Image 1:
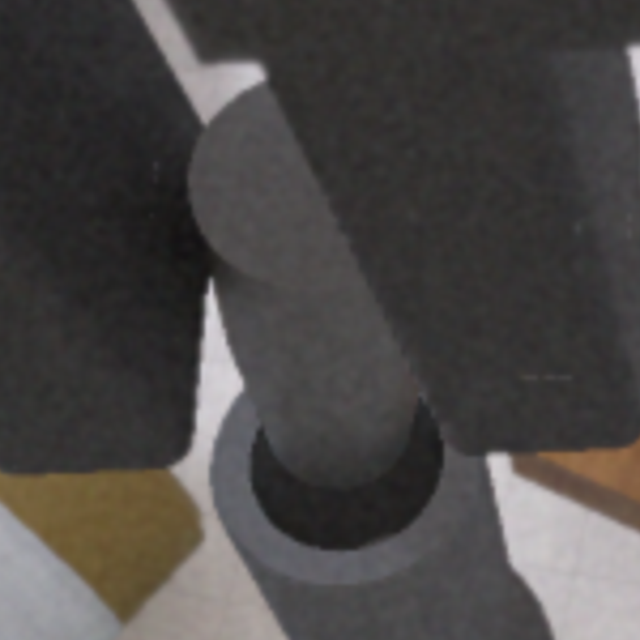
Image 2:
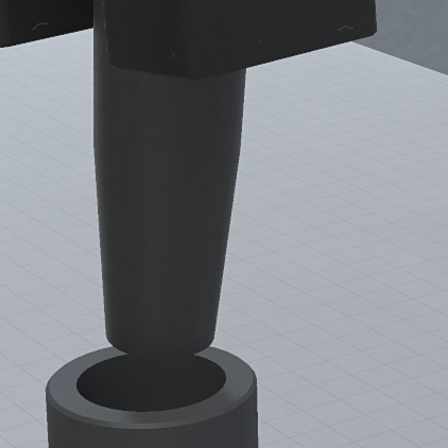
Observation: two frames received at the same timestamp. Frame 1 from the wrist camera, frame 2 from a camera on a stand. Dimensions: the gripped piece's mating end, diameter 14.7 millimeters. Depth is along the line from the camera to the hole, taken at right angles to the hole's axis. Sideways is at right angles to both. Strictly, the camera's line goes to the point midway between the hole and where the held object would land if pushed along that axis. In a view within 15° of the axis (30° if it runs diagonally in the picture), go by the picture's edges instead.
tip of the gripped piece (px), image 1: (339, 421)
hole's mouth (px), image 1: (347, 459)
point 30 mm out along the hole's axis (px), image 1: (289, 309)
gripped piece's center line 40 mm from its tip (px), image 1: (319, 195)
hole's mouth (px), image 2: (151, 380)
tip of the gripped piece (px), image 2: (160, 334)
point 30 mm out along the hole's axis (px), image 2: (141, 102)
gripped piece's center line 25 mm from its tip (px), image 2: (168, 108)
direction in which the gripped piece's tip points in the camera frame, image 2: [-0.08, 0.93, 0.35]
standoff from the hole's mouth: 5 mm
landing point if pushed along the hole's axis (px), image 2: (161, 376)
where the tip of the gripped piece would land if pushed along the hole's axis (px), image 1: (347, 442)
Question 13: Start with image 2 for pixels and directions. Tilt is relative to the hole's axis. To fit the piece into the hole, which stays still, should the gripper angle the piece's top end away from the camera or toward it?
Angle the top end 4.4 degrees away from the camera.
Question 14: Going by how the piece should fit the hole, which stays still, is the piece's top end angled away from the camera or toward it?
The top end is angled 4.4 degrees toward the camera.
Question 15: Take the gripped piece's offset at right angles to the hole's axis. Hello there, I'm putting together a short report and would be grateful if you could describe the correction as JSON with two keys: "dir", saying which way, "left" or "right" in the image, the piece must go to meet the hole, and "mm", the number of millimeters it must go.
{"dir": "left", "mm": 1}
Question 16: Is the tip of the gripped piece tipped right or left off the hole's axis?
left
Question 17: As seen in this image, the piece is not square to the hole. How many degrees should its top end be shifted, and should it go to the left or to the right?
3.7 degrees, to the left
